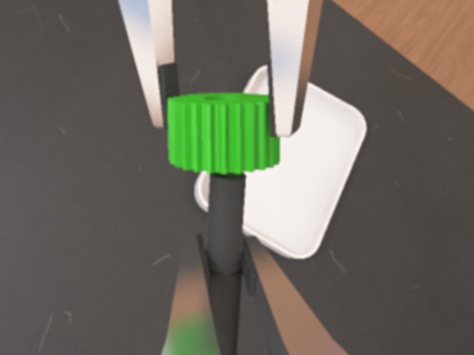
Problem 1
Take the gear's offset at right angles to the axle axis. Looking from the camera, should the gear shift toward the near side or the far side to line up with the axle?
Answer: Far side

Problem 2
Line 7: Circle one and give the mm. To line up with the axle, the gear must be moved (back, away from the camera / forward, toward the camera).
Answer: Back, away from the camera, 3.8 mm

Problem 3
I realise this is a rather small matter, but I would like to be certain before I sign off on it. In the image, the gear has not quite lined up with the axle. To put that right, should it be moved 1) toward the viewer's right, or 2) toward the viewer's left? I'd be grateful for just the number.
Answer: 1

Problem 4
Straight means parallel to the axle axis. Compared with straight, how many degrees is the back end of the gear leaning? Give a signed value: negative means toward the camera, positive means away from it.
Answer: +1.7°

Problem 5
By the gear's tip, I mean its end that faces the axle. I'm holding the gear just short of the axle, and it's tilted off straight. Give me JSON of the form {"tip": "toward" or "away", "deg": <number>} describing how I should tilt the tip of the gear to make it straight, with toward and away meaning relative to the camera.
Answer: {"tip": "away", "deg": 1.7}

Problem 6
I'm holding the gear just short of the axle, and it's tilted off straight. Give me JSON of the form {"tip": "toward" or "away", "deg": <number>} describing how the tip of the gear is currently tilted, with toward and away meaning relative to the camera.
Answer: {"tip": "toward", "deg": 1.7}

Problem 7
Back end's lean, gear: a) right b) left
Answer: b

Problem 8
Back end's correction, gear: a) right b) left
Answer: a
